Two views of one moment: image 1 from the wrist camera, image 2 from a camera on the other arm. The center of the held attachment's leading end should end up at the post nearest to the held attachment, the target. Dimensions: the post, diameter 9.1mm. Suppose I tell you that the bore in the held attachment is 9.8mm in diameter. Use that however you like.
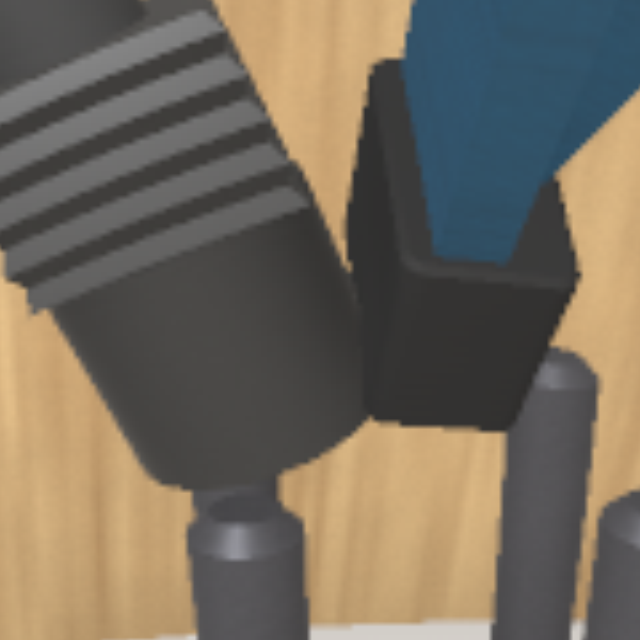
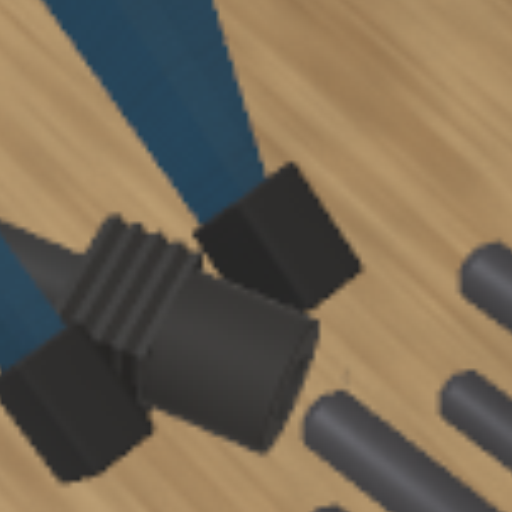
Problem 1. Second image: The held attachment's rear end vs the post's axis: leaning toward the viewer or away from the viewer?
toward
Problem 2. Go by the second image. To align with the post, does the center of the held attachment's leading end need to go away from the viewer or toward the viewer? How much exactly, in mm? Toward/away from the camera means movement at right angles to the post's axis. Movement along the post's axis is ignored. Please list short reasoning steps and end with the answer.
The second image: leading end at (291, 388), post at (315, 409)
The first image: leading end at (262, 414), post at (243, 509)
Let g be the gap along the axis, d the offset away from the second image's camera, and s the offset downward in the second image
s ≈ -0.2 mm
In the second image it looks 4.3 mm out along the axis: 0.94 g - 0.33 d = 4.3
In the first image it looks 7.3 mm out along the axis: 0.88 g + 0.43 d + 0.19 s = 7.3
Solving: g = 6.1 mm, d = 4.5 mm
Final answer: toward, 4.5 mm
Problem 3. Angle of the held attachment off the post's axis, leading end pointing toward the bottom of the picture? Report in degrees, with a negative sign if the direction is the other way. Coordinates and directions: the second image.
-15
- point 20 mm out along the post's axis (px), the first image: (221, 262)
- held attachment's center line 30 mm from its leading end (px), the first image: (80, 71)
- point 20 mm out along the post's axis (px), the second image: (206, 324)
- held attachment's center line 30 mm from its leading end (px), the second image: (94, 304)
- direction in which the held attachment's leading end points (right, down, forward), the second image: [0.91, 0.41, -0.08]
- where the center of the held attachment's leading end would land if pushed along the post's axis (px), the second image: (325, 415)
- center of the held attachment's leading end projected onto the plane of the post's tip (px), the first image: (267, 484)
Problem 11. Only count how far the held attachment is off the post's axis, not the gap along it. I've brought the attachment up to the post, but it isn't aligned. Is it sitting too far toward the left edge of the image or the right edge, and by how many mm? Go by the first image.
The right edge, 2.0 mm
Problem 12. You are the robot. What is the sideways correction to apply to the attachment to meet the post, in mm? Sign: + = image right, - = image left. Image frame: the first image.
-2.0 mm
